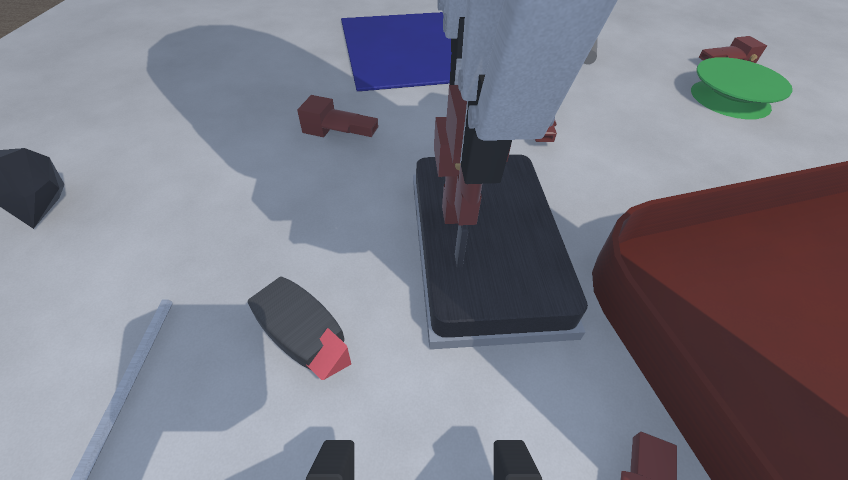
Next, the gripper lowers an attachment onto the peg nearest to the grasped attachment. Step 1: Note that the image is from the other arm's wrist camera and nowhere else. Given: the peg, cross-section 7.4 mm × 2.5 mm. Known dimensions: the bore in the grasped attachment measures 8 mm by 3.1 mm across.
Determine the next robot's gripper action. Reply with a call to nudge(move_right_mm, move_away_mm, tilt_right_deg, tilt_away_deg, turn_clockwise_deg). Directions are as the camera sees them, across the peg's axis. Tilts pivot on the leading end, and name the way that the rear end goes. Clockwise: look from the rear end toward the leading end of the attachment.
nudge(0.0, 0.0, 0, 0, 0)

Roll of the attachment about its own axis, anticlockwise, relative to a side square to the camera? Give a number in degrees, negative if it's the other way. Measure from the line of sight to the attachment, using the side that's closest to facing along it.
14
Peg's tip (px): (464, 223)
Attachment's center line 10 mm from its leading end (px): (468, 193)
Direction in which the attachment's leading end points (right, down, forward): [-0.03, 0.66, 0.75]
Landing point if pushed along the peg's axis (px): (464, 223)
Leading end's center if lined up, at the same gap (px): (465, 213)
